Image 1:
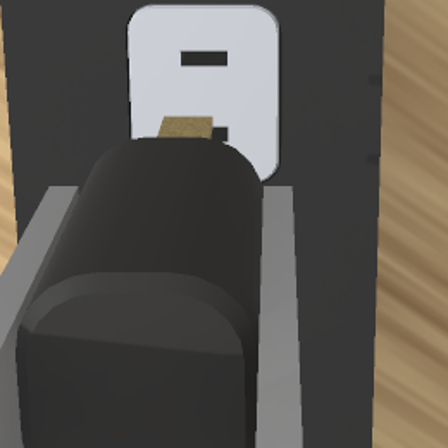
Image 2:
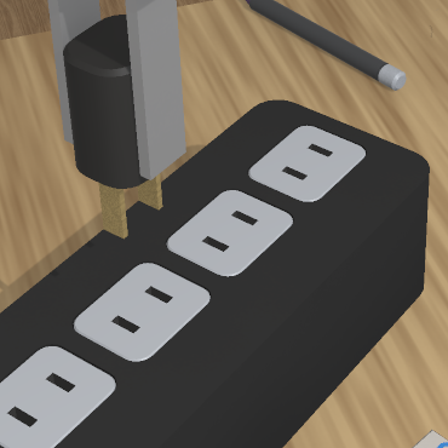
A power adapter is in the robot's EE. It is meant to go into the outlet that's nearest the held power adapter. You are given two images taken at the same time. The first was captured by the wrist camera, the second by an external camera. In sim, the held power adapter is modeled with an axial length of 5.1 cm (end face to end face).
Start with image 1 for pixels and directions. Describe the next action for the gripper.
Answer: It's lined up and straight, so slide it straight in.
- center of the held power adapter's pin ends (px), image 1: (189, 166)
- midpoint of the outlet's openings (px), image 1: (204, 96)
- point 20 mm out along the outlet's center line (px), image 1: (194, 141)
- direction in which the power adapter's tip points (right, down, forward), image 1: [0.00, -0.25, 0.97]
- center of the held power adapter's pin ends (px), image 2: (133, 218)
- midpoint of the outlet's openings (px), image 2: (142, 309)
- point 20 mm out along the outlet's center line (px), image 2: (137, 248)
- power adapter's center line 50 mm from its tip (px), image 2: (117, 44)
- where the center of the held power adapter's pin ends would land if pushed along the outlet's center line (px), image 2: (141, 309)
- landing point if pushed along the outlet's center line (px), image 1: (205, 95)
